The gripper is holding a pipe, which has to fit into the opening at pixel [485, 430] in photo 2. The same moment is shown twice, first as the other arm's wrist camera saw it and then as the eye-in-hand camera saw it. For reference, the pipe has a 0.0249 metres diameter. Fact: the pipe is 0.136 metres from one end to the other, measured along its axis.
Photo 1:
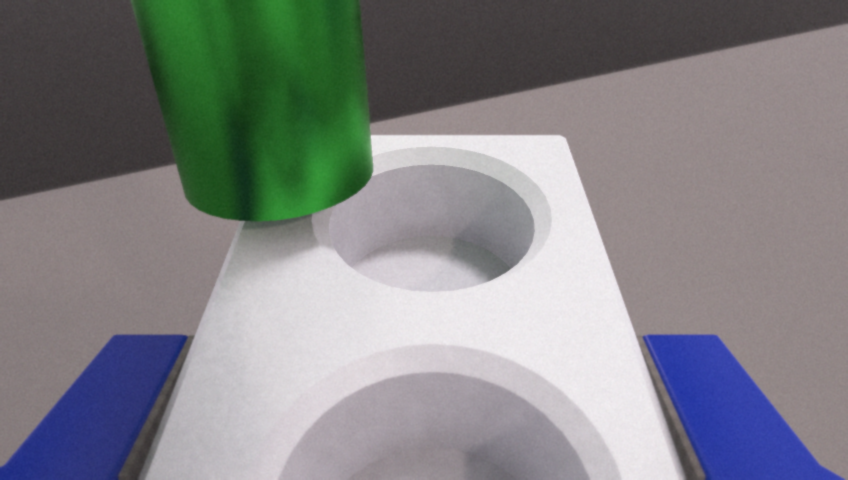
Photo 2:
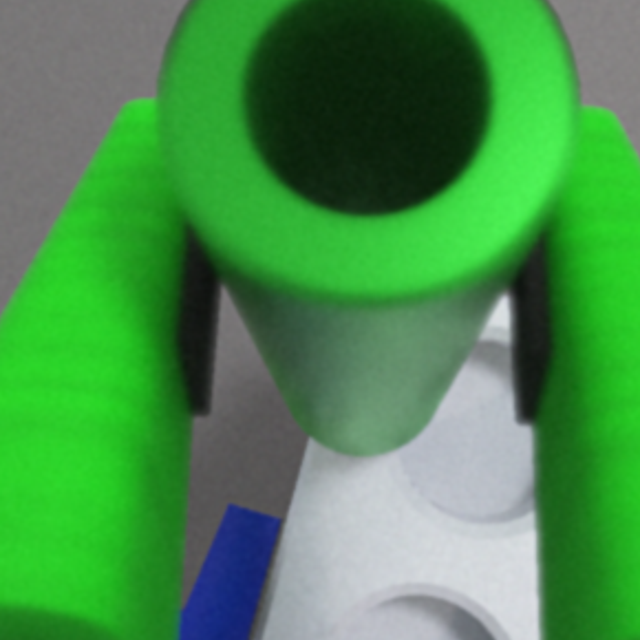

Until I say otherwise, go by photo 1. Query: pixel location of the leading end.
[280, 173]
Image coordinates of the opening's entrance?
[431, 208]
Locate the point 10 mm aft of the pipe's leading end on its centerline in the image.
[268, 101]
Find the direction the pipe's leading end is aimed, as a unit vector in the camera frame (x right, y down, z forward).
[0.03, 0.84, 0.54]
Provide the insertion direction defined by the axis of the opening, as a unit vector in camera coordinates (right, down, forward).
[0.00, 0.78, 0.63]
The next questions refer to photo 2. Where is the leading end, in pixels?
[362, 371]
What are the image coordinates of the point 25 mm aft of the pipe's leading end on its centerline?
[363, 349]
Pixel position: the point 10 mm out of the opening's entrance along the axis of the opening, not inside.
[491, 433]
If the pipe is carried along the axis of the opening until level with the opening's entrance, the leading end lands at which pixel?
[362, 371]
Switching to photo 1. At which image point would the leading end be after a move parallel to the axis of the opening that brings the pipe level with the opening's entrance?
[284, 193]
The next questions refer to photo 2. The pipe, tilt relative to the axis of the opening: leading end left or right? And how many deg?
0 deg
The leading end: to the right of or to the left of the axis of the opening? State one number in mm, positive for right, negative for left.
-19
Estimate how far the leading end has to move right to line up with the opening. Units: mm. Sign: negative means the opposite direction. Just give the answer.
19
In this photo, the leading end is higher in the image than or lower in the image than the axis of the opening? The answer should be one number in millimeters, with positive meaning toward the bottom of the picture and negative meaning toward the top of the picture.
-9
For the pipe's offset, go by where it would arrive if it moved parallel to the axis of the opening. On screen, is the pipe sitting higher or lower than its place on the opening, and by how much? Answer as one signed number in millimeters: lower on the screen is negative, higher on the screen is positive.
+9 mm
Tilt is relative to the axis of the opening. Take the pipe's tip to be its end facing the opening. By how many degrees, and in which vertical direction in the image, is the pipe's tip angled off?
7° down
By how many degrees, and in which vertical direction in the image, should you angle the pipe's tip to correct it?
7° up
